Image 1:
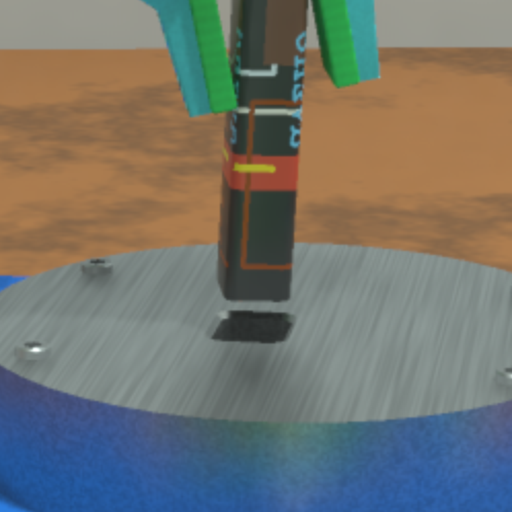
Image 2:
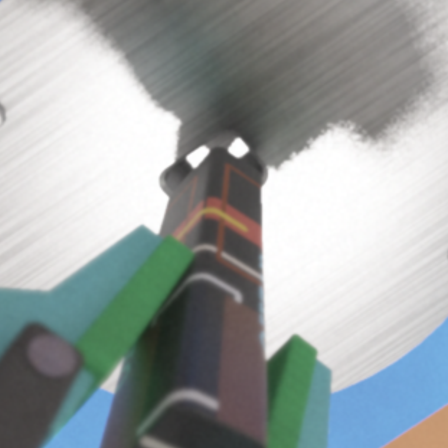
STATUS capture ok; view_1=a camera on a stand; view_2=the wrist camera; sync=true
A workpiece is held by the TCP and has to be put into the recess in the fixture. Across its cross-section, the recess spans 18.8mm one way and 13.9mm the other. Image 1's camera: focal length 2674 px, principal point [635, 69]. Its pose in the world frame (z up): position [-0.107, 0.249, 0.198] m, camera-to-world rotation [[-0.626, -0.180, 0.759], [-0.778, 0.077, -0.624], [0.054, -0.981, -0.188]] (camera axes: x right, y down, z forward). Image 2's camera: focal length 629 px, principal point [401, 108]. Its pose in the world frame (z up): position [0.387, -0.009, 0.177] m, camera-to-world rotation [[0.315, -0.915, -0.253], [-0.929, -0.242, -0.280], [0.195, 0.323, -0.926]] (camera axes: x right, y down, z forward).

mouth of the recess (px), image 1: [251, 326]
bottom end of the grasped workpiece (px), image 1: [253, 289]
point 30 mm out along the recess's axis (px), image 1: [255, 176]
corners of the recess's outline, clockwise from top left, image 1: [223, 311], [293, 314], [280, 342], [208, 338]
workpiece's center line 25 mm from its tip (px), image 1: [260, 164]
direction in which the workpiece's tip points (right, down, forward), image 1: [-0.08, 0.98, 0.19]
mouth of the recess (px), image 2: [214, 178]
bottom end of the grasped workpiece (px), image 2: [215, 190]
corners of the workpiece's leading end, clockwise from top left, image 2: [216, 141], [267, 176], [213, 236], [161, 204]
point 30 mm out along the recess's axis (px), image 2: [200, 251]
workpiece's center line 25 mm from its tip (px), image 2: [206, 258]
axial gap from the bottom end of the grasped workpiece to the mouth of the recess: 7 mm
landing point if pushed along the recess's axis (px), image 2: [217, 175]
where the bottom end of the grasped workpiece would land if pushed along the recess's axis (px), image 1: [252, 324]
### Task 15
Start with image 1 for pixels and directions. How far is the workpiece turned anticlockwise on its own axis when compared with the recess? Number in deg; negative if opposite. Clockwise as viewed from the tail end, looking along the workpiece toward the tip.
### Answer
15
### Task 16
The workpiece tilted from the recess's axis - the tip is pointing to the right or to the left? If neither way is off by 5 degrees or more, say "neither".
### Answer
neither
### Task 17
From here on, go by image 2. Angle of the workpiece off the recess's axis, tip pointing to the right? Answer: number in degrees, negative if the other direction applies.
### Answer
-1
